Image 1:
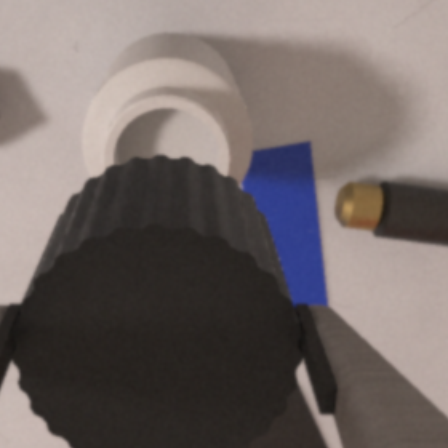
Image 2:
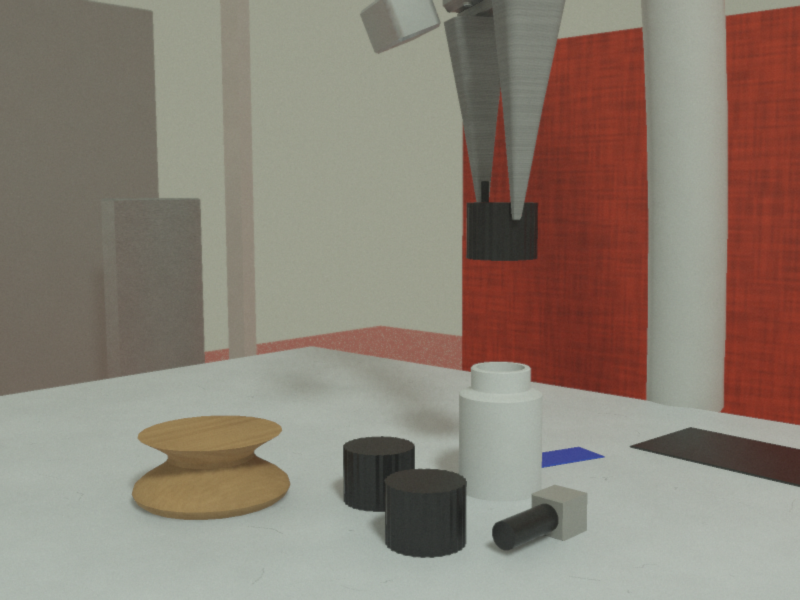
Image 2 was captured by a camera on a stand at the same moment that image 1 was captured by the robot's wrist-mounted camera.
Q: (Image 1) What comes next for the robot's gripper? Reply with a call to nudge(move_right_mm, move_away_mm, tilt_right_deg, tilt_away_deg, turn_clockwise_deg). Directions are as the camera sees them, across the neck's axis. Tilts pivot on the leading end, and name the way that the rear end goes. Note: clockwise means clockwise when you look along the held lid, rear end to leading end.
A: nudge(0.0, 0.0, 0, 0, 0)
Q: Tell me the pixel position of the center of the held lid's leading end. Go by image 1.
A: (162, 262)
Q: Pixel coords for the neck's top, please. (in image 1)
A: (166, 160)
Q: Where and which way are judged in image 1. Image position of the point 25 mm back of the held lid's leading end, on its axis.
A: (158, 341)
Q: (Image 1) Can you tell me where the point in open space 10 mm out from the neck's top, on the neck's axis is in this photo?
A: (166, 173)
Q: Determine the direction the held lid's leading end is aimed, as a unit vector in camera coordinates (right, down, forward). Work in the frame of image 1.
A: [0.01, -0.38, 0.93]
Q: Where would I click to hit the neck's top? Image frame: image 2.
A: (500, 367)
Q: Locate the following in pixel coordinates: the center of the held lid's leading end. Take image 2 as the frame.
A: (501, 258)
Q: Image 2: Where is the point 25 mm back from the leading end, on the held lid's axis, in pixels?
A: (502, 210)
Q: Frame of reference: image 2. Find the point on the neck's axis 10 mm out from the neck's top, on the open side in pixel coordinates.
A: (500, 348)
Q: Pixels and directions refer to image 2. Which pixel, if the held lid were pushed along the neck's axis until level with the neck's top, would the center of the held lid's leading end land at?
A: (500, 367)
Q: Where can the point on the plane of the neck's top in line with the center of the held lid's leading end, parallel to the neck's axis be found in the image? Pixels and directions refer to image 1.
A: (166, 160)
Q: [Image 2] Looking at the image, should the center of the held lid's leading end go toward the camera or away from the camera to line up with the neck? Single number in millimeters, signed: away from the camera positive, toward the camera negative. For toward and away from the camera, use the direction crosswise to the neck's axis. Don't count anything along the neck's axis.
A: 0
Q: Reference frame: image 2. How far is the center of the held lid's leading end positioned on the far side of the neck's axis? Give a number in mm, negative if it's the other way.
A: 0
